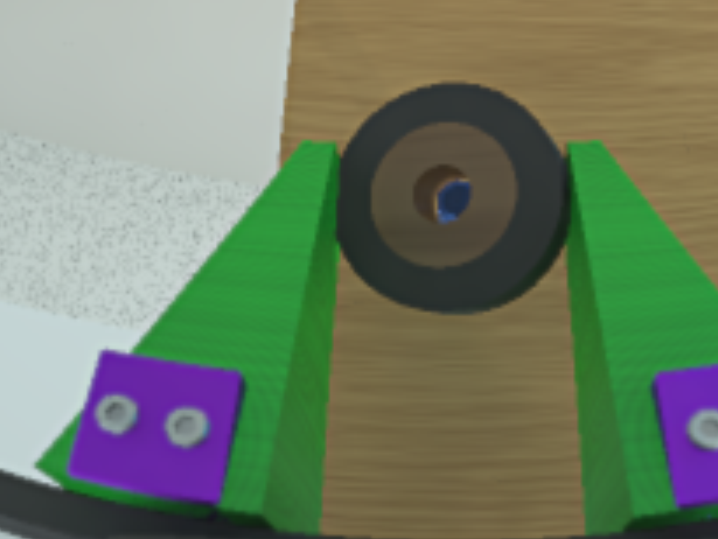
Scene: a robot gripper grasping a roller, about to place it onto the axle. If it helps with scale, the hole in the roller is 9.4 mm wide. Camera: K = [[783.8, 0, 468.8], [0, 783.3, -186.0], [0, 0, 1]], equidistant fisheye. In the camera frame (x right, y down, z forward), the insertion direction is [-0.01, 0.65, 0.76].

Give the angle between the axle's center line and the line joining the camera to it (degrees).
12.0 degrees

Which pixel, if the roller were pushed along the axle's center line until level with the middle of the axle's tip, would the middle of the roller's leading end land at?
(461,213)

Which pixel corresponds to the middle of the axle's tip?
(460,201)

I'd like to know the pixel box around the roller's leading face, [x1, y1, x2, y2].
[357, 101, 574, 314]

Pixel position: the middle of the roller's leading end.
(461,205)

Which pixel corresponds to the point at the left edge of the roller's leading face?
(357,209)

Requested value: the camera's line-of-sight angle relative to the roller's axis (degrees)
20.8 degrees

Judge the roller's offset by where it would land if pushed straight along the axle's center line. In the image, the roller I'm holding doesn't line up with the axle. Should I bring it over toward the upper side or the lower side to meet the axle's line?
upper

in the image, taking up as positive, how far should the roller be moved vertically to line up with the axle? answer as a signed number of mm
+2.2 mm

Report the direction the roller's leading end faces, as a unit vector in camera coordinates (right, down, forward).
[0.29, 0.62, 0.73]

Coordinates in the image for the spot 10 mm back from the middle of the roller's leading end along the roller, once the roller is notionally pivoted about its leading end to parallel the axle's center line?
(461,193)
